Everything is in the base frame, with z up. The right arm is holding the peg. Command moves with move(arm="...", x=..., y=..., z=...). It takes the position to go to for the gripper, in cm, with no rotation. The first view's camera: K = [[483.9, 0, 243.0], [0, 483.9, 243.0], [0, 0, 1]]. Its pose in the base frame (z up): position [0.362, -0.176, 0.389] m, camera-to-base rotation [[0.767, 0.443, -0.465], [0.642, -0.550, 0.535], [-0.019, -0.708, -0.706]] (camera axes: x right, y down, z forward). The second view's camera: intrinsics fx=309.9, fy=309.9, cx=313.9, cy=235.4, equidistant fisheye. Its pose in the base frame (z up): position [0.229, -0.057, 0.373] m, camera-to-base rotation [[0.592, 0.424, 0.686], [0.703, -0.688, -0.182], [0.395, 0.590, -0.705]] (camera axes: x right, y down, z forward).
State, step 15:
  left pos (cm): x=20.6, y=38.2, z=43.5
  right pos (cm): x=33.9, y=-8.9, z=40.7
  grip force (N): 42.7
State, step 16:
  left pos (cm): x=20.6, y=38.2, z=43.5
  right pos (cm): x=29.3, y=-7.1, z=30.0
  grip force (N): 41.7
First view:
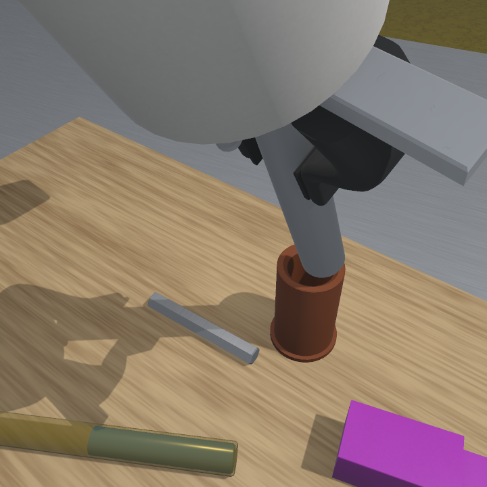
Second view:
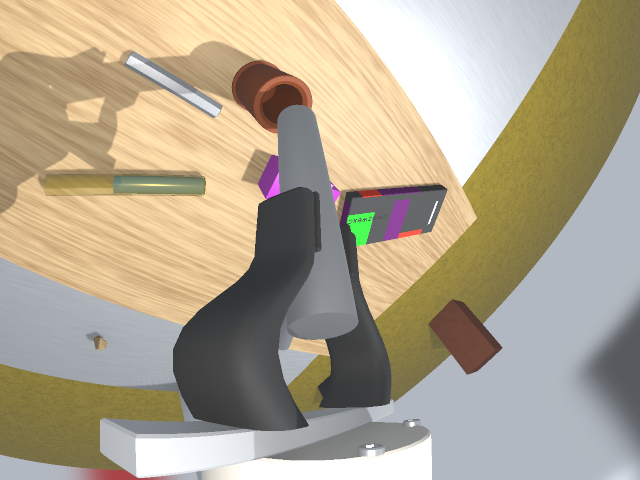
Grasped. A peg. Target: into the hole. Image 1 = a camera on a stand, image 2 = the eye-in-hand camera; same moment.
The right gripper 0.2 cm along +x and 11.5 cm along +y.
move(arm="right", x=29.5, y=4.4, z=30.0)

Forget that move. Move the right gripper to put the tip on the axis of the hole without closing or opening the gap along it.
move(arm="right", x=28.7, y=-6.9, z=30.0)

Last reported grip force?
41.7 N
